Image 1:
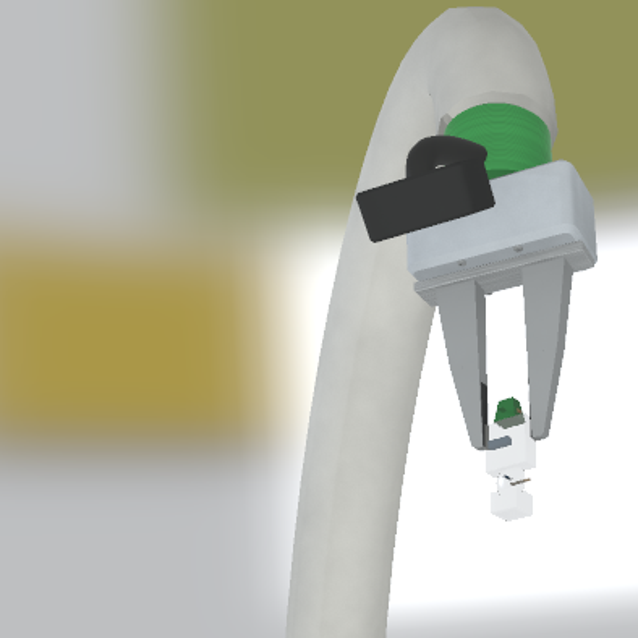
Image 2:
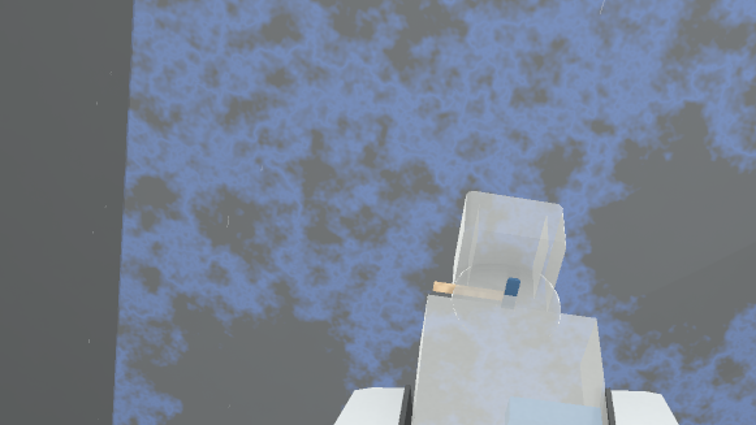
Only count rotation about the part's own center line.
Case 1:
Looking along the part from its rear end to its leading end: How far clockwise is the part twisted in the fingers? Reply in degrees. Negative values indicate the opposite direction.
+10
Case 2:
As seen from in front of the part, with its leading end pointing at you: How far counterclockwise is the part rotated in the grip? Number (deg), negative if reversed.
+10
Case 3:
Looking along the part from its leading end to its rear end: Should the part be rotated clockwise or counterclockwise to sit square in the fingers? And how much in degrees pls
10 deg clockwise
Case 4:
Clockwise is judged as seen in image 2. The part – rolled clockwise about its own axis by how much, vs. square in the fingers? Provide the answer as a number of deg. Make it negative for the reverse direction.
+10
